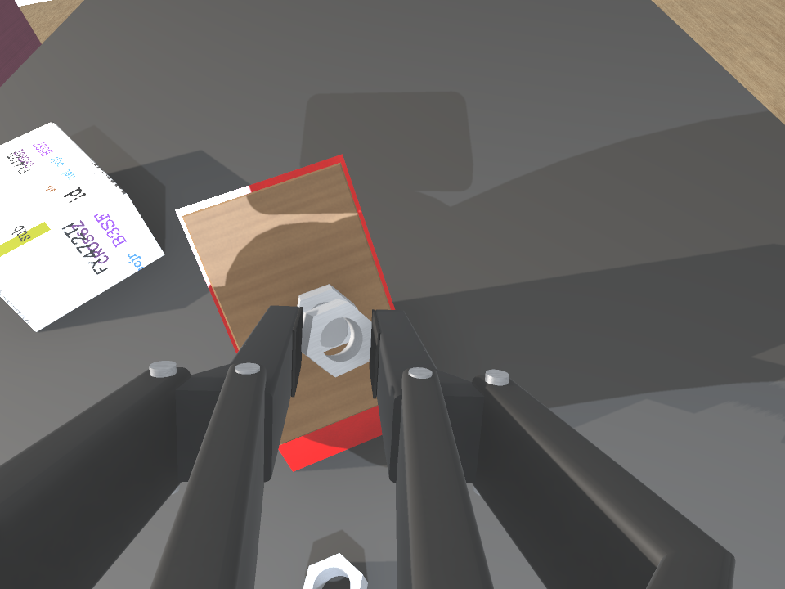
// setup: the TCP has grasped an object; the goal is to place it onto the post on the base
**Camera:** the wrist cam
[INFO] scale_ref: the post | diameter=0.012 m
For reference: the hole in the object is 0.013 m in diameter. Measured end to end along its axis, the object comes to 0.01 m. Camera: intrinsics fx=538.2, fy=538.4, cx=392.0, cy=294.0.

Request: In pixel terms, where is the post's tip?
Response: (330, 329)
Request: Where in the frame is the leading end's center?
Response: (330, 334)
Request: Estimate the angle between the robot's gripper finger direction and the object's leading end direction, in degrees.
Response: 21°
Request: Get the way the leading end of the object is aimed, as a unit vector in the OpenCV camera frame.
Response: [-0.42, -0.08, 0.91]
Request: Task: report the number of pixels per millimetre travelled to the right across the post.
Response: 3.2
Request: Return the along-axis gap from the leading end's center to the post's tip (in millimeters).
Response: 2.7 mm
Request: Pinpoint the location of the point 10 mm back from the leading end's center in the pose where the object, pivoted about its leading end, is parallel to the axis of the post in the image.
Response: (334, 343)
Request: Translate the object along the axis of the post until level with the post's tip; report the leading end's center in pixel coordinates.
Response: (329, 332)
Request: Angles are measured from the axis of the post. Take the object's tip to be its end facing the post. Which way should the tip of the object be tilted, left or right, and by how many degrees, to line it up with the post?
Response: Right, 14 degrees
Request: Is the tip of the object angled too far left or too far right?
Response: Too far left
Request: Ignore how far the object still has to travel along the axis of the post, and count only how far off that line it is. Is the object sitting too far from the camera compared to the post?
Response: Yes
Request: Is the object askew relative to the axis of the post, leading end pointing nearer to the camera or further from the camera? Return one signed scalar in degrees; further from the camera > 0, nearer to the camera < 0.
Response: 0
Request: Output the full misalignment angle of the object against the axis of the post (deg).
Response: 14°
